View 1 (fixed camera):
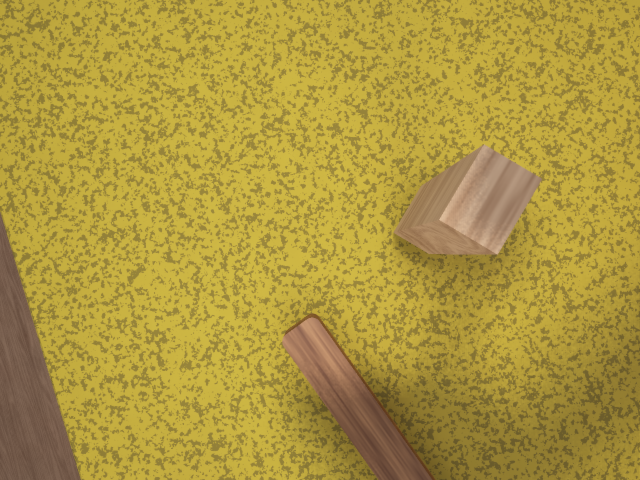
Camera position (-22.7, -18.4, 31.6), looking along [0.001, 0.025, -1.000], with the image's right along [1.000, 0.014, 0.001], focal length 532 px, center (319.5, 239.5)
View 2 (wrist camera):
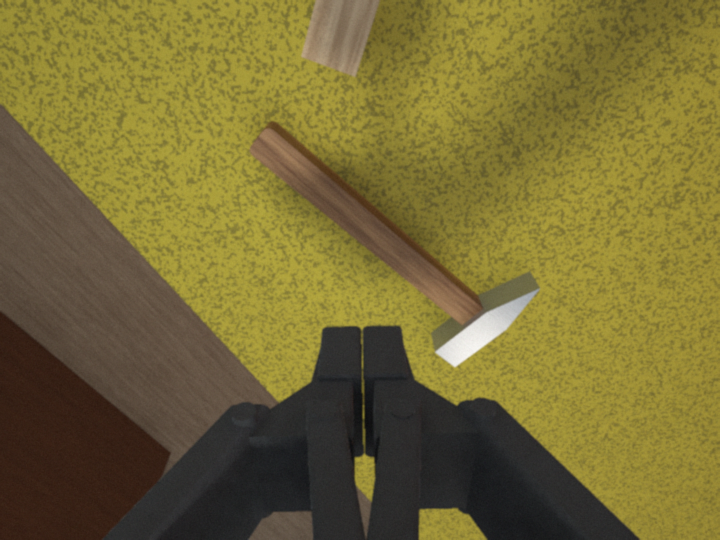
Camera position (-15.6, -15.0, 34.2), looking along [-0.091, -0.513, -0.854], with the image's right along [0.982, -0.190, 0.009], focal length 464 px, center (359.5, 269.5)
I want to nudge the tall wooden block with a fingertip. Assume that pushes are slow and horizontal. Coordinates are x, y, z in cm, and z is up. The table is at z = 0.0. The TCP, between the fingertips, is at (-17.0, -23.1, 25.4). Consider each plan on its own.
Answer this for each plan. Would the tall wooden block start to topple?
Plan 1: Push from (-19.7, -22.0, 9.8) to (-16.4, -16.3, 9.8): Yes.
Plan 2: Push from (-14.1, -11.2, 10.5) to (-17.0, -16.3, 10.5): Yes.
